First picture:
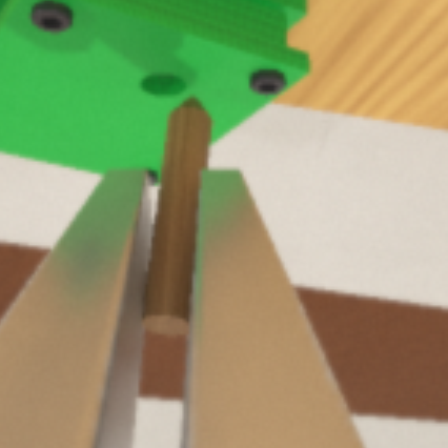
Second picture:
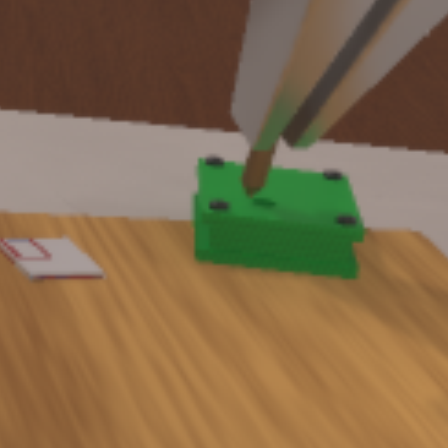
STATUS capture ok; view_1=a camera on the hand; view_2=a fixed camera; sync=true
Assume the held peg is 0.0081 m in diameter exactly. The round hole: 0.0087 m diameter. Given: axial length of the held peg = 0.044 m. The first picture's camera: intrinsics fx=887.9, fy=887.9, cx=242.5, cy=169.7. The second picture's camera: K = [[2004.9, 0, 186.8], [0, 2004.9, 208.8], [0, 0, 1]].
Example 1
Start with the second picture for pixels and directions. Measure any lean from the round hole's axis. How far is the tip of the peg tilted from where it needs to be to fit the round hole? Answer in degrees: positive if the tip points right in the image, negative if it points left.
-8°
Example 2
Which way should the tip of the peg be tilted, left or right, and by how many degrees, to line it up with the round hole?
Right, 8 degrees
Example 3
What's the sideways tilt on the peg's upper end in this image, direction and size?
Right, 8°
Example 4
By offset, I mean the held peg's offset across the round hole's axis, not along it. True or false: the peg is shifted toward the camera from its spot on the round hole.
True
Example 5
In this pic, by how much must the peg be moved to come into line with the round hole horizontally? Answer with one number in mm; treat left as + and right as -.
-5.0 mm
